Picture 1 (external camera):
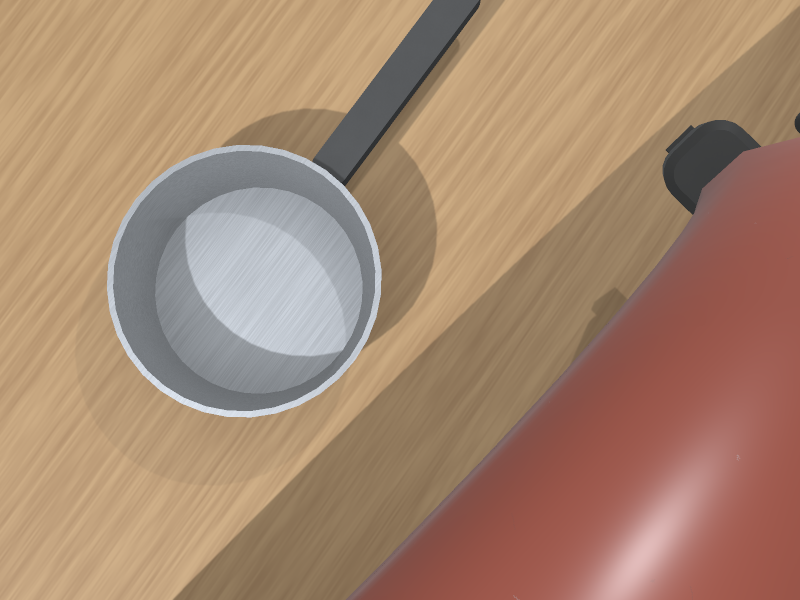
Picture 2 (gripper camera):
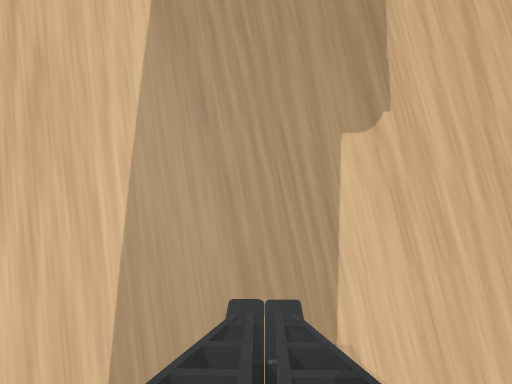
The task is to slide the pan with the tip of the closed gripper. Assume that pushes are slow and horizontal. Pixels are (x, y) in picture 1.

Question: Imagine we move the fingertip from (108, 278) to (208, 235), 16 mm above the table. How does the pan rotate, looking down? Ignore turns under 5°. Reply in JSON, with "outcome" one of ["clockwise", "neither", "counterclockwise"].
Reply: {"outcome": "clockwise"}
